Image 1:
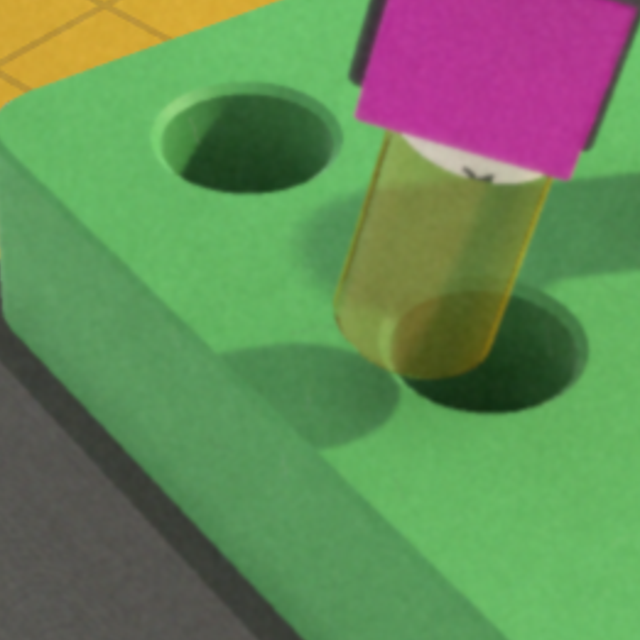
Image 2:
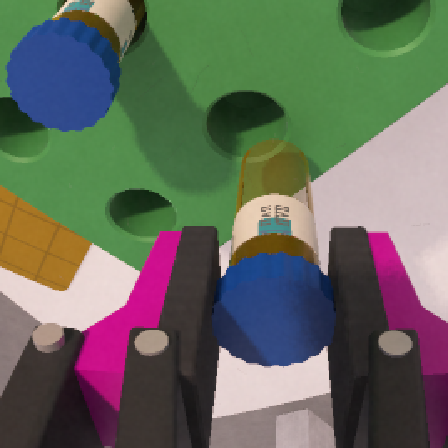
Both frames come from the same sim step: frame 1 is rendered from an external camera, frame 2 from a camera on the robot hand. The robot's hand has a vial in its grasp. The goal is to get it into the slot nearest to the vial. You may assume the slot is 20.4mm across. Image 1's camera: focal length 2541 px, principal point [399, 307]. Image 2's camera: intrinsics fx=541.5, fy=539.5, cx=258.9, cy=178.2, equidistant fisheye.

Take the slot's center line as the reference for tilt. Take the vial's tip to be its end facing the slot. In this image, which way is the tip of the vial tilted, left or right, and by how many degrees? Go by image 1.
Left, 12 degrees
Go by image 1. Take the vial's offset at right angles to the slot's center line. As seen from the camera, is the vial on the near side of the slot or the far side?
near
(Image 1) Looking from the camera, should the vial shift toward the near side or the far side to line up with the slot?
Far side
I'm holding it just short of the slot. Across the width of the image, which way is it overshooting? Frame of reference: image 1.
To the left.
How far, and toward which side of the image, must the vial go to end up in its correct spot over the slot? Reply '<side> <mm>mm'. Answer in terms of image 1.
right 8mm
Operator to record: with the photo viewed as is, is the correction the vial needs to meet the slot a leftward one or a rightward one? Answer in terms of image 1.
Rightward
